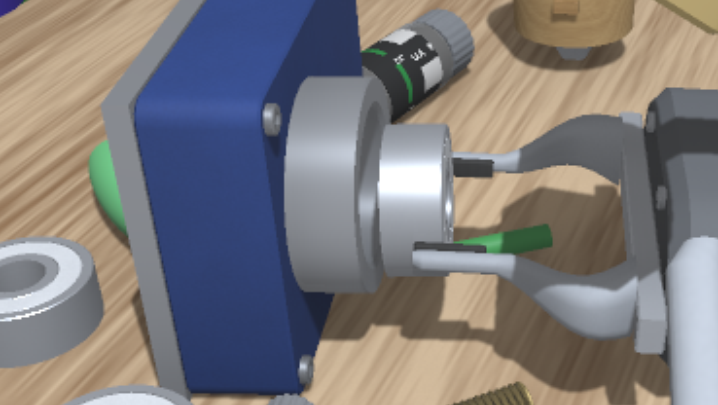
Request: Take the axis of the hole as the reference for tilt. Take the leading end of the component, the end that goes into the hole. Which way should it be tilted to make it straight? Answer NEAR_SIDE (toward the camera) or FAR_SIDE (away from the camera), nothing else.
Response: FAR_SIDE
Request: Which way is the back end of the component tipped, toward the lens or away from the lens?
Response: Away from the lens
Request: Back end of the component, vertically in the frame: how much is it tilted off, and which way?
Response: 2°, up
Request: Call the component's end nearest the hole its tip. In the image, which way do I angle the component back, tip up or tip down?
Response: Tip up
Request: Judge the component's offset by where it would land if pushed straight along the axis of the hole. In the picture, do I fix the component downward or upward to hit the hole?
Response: Fix it upward in the picture.
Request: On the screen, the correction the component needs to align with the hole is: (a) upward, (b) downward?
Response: (a) upward
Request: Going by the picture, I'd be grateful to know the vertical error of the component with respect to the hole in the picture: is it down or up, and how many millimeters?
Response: Down, 3 mm
